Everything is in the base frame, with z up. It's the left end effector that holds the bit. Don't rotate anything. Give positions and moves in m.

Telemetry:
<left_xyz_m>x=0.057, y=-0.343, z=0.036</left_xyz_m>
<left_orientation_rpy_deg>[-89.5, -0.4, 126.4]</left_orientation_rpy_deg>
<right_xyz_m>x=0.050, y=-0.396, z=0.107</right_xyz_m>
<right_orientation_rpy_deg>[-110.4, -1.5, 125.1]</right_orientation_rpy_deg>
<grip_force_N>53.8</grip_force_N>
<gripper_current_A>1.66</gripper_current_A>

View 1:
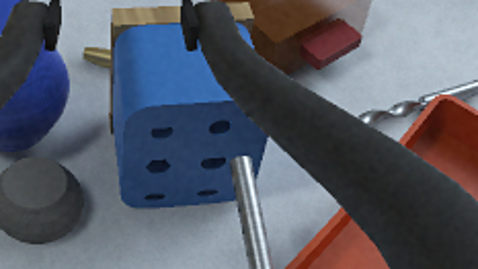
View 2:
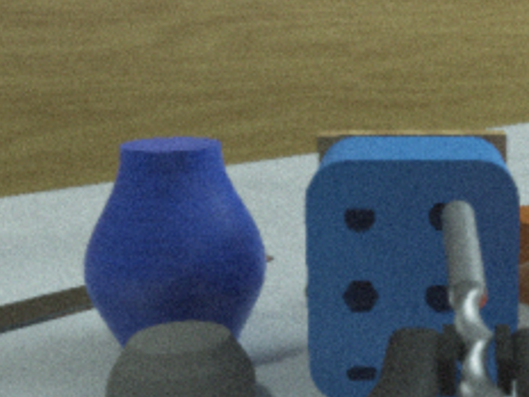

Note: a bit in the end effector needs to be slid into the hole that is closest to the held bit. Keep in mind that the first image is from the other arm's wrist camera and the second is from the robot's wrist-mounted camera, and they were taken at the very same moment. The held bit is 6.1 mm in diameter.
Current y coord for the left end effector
-0.343 m
